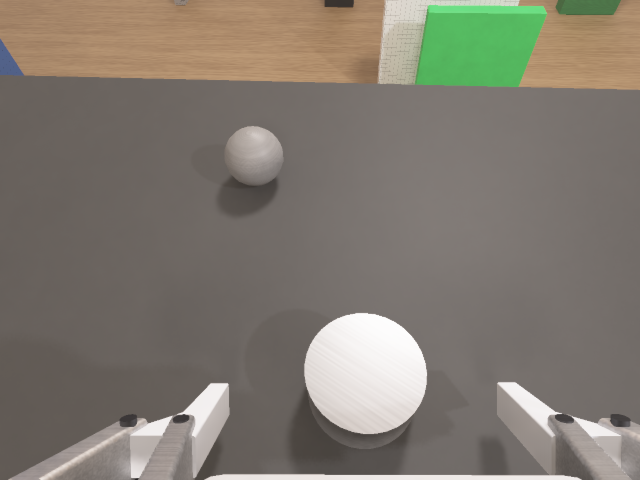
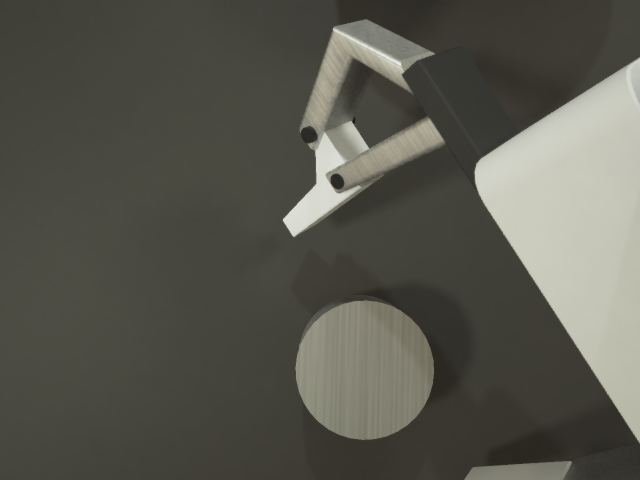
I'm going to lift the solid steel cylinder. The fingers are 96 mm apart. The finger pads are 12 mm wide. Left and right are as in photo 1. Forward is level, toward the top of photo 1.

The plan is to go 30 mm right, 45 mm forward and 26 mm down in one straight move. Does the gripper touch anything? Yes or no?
Yes
